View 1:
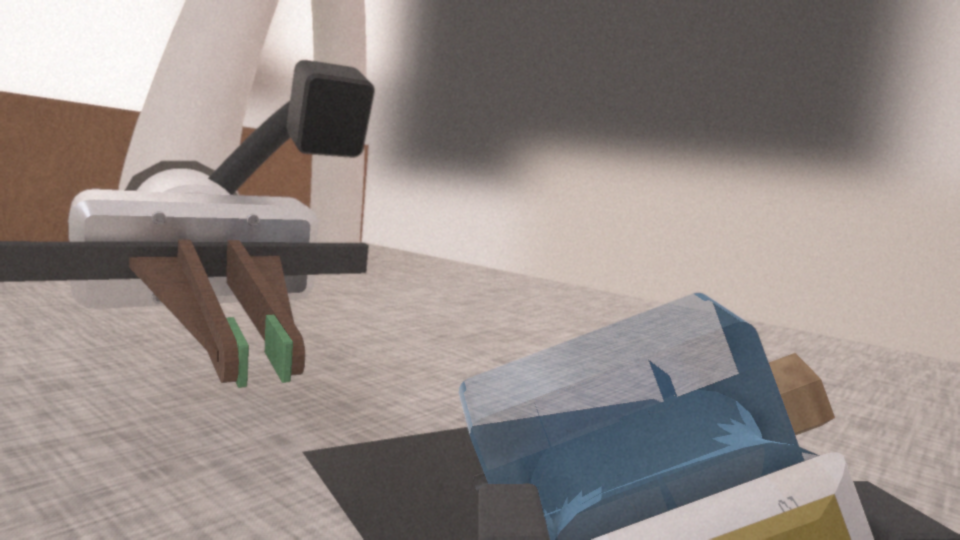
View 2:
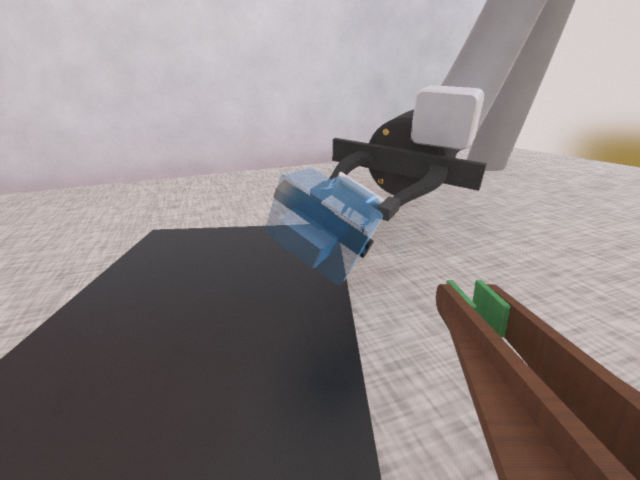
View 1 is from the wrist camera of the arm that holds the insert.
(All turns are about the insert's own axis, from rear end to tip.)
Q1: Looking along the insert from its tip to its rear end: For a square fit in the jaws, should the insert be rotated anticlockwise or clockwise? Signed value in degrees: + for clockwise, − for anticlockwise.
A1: -20
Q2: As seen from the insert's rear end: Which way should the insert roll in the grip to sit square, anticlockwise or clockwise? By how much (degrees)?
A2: 20 deg clockwise
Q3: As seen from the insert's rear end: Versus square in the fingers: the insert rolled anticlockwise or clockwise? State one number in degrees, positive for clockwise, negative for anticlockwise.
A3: -20
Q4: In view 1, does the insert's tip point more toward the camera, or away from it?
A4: Away
